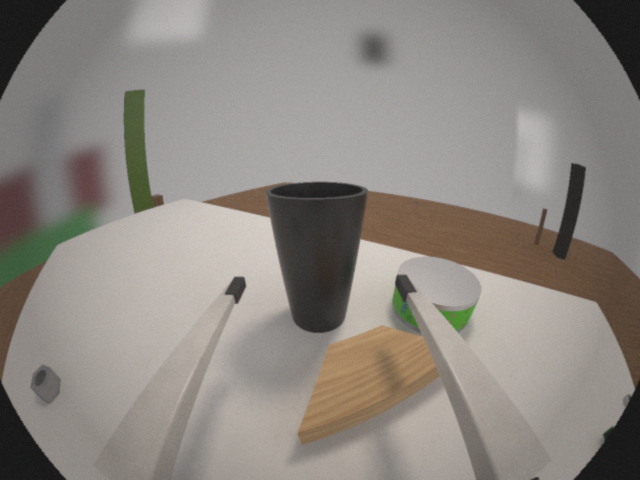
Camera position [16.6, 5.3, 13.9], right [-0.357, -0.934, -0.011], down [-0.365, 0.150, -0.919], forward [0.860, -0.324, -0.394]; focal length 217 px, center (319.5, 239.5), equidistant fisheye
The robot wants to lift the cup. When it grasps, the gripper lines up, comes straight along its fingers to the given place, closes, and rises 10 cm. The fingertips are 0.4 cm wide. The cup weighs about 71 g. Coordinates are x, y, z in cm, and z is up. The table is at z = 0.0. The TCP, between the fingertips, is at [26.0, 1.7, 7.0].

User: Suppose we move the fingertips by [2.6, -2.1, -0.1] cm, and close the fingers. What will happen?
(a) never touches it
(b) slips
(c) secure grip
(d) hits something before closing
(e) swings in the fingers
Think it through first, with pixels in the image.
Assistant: Open fingertips: [273, 257] and [395, 256]
Their height above the table: 6.9 cm
Way in: clear.
The fingers overlap it by 1.3 cm from their tips.
They meet a corner or a slope.
That's too steep for friction to hold.
Answer: b

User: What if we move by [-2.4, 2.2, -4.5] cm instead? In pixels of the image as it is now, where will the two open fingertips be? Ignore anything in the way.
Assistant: [230, 366] and [373, 369]

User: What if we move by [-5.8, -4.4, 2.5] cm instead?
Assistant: [371, 285] and [526, 269]
